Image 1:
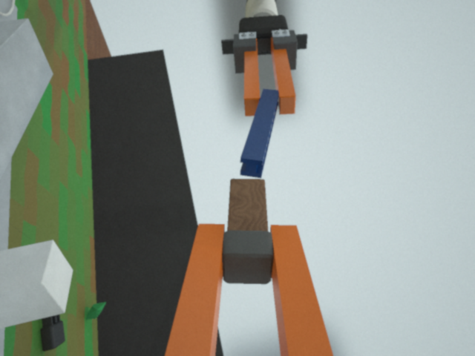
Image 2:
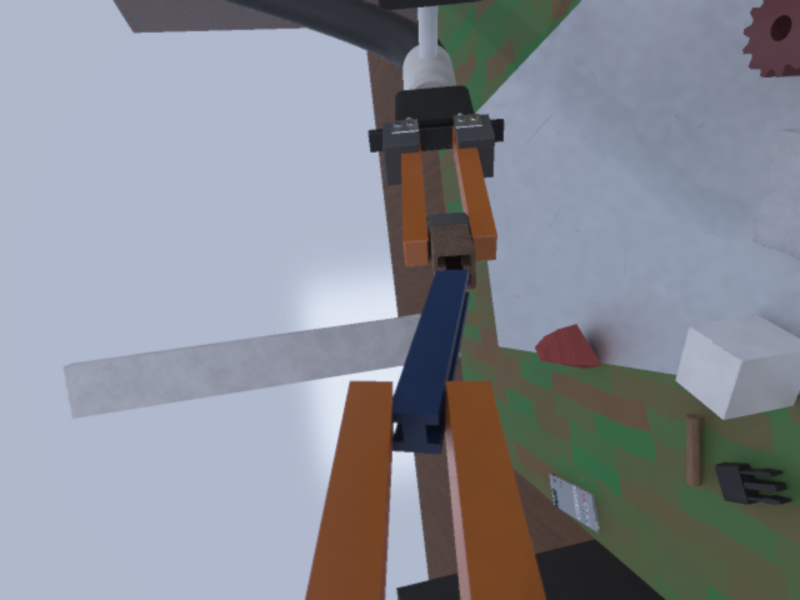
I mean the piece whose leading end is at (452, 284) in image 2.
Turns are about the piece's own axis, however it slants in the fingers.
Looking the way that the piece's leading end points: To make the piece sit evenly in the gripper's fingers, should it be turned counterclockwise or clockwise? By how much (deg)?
clockwise, 5 deg
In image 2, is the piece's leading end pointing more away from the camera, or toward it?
away
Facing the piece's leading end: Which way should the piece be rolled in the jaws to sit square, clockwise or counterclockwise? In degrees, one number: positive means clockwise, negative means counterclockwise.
-5
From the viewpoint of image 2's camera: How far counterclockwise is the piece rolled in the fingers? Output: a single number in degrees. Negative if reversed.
5
